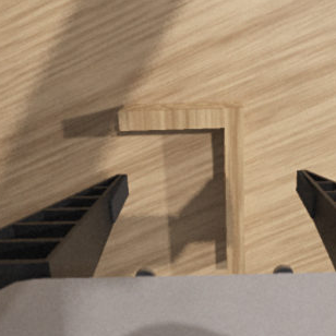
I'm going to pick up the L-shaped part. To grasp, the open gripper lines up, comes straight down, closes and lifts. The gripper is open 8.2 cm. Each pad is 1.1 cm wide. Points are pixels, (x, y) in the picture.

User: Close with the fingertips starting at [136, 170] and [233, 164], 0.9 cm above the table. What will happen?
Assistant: A finger hits the L-shaped part on the way in.
